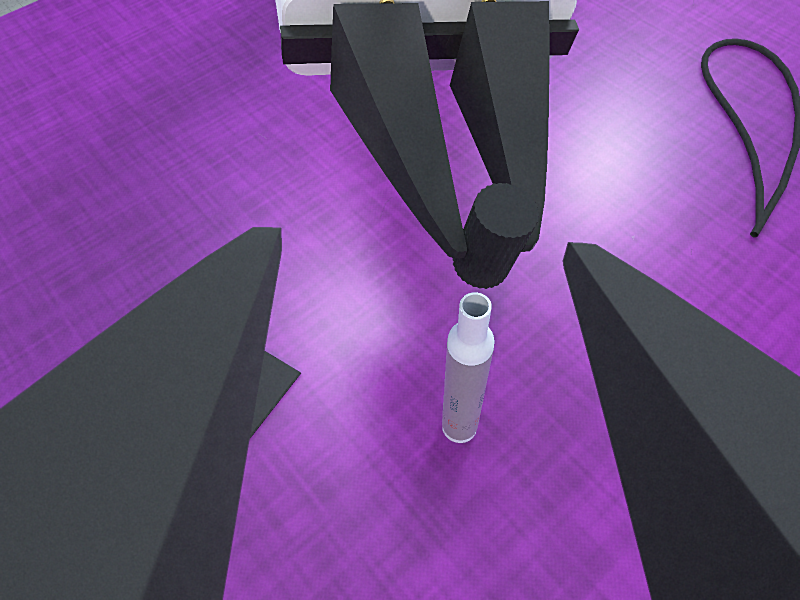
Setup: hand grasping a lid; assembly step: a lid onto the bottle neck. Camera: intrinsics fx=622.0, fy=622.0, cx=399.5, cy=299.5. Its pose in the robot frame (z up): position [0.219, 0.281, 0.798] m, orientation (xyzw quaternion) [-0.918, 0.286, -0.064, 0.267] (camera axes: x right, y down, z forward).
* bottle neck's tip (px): (475, 305)
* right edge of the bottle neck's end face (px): (491, 307)
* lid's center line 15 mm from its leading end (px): (493, 236)
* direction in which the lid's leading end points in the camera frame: [-0.13, 0.45, 0.88]
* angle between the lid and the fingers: 90°
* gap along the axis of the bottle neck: 24.9 mm
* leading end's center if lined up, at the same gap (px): (481, 262)
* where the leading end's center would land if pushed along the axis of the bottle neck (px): (475, 306)
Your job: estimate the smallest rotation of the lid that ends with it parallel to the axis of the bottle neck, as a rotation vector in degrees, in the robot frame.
[-9, -5, 0]
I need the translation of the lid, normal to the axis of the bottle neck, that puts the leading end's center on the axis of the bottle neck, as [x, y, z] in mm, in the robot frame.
[0.2, 0.1, 0.0]
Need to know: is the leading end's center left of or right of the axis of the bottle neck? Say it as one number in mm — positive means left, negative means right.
0.1
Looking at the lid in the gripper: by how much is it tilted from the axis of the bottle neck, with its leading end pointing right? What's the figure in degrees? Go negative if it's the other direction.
-10
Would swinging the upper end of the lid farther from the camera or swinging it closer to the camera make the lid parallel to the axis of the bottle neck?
farther
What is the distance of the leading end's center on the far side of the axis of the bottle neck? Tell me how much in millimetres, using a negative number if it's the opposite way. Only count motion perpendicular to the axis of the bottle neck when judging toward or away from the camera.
-0.2
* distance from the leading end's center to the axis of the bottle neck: 0.3 mm
